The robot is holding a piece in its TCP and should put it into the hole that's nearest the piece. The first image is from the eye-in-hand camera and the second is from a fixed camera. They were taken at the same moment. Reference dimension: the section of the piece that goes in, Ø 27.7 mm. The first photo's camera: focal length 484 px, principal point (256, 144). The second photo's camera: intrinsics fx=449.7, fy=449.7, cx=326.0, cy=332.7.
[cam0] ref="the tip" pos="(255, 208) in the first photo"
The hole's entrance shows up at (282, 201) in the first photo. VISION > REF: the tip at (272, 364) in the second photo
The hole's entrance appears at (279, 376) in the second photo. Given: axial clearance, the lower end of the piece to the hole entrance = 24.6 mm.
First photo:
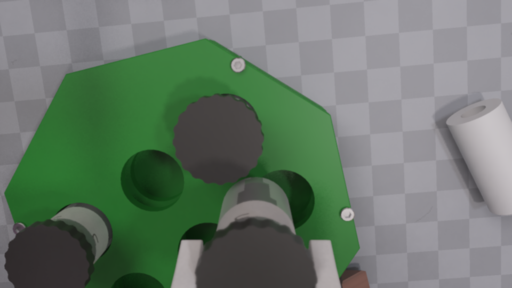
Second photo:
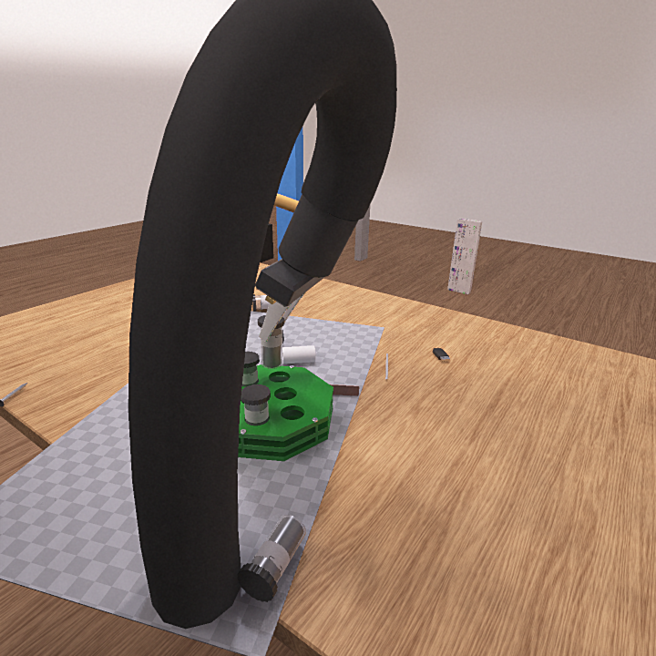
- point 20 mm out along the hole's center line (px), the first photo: (283, 215)
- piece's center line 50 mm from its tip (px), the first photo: (255, 260)
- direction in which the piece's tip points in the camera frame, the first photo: [0.00, -0.19, 0.98]
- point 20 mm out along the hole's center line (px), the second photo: (278, 364)
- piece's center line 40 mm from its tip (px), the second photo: (271, 337)
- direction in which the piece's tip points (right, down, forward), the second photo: [-0.03, 0.91, 0.41]
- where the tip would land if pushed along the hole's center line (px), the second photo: (272, 380)
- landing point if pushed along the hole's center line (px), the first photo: (257, 192)

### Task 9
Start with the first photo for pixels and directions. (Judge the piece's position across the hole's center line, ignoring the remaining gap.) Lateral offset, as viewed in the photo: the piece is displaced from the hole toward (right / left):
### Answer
Left

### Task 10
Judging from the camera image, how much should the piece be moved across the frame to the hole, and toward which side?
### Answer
11.7 mm toward the right

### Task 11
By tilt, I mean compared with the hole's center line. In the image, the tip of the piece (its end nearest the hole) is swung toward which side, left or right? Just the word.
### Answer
left

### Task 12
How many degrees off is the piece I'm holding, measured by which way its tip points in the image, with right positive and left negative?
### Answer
-2°

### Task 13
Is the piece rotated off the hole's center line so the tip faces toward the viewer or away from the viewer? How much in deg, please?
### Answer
0°

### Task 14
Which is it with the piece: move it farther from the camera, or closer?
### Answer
Move it farther from the camera, 4.2 mm.

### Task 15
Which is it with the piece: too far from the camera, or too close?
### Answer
Too close to the camera, 4.2 mm.

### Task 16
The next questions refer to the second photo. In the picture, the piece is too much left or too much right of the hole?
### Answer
Too much left

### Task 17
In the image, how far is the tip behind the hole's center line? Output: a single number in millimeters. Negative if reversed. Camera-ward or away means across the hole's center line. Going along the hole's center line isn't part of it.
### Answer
-8.6

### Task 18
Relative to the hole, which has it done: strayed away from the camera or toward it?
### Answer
toward
